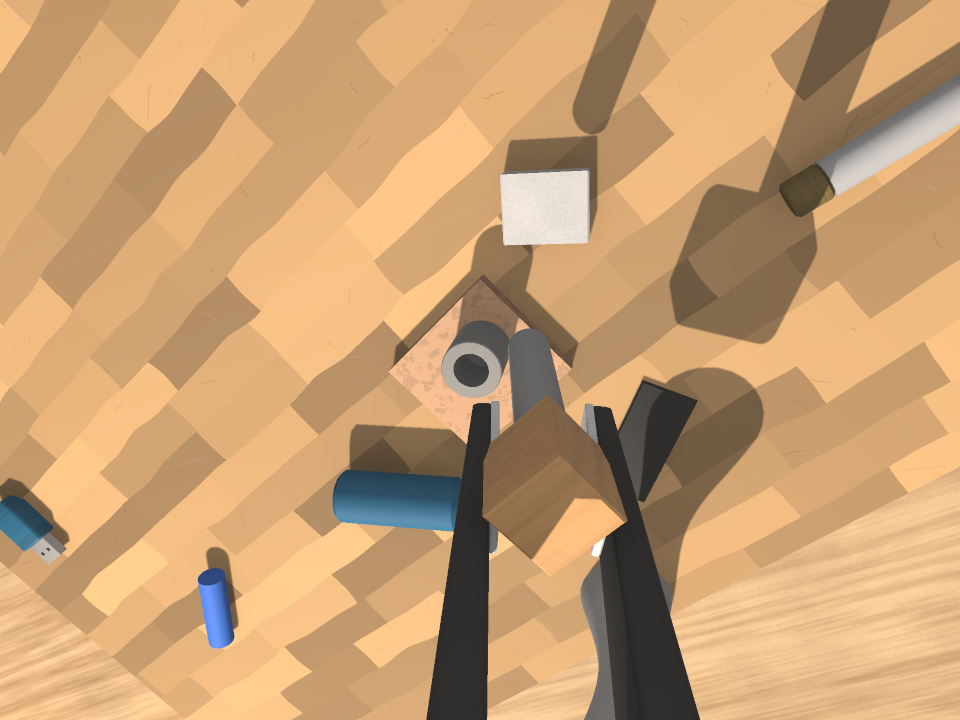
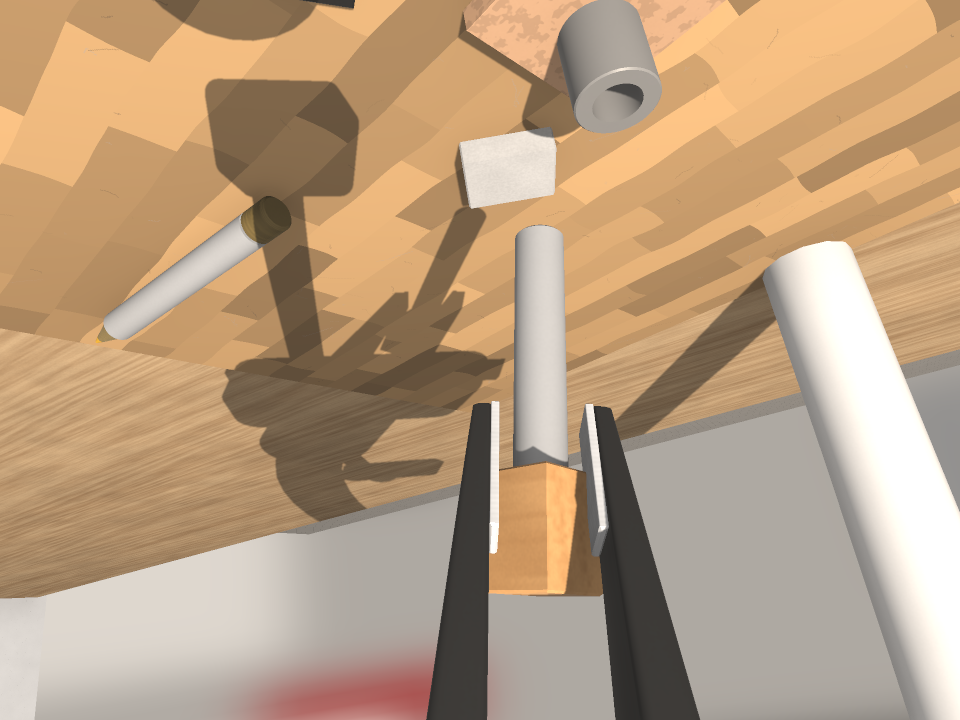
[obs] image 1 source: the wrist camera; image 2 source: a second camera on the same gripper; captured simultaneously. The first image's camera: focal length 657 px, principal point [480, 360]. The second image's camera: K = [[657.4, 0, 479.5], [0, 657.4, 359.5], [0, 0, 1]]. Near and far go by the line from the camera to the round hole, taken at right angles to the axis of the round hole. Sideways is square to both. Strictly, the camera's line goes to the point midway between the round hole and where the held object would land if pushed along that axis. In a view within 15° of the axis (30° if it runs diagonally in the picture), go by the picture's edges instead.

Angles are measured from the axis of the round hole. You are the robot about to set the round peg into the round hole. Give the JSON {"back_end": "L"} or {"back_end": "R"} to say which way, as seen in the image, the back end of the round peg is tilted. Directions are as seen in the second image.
{"back_end": "L"}

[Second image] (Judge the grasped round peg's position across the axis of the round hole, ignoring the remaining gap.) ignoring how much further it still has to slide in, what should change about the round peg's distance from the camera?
make it closer

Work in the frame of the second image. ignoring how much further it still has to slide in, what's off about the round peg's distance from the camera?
it's too far

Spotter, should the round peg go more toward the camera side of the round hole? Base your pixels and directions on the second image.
Yes

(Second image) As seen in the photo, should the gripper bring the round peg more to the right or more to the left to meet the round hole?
It should bring it more to the right.

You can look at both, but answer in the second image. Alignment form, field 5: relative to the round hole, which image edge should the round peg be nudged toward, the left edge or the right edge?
Right edge
